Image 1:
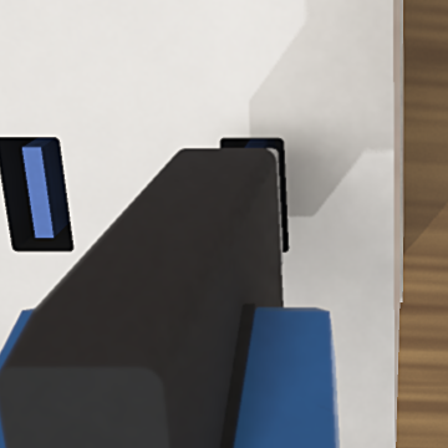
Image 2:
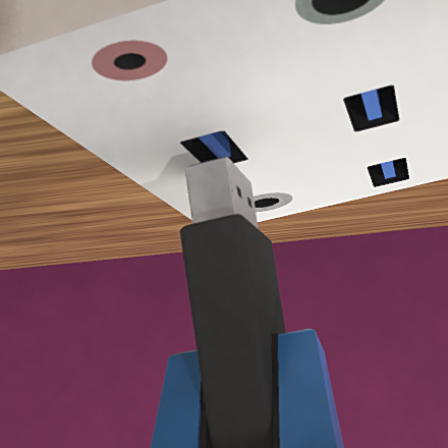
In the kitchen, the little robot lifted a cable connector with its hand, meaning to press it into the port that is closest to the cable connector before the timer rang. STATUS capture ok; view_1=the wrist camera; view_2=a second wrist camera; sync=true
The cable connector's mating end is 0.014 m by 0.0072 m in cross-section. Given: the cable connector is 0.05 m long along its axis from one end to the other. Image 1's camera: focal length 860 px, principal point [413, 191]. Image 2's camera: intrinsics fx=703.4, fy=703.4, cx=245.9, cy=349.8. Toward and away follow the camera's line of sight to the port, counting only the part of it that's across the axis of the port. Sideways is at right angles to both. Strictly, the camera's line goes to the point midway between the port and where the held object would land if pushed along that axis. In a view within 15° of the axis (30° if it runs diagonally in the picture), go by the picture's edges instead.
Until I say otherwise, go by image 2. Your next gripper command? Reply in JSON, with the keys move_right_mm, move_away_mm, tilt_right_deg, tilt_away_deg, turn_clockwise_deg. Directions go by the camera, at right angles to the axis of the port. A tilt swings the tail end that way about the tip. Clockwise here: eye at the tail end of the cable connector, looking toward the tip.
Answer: {"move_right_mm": 0.0, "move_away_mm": 0.0, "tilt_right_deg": 0, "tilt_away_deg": 0, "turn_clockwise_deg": 0}
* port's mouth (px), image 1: [255, 196]
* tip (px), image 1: [249, 208]
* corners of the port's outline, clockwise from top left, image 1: [219, 137], [284, 137], [289, 252], [227, 252]
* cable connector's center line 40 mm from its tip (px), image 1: [147, 406]
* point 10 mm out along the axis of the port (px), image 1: [238, 227]
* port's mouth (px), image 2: [215, 151]
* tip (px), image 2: [219, 174]
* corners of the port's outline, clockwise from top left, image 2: [178, 142], [224, 129], [249, 159], [208, 170]
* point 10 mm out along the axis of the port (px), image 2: [224, 210]
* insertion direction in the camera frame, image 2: [-0.15, -0.98, 0.10]
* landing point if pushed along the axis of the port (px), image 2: [215, 151]
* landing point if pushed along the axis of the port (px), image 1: [255, 196]
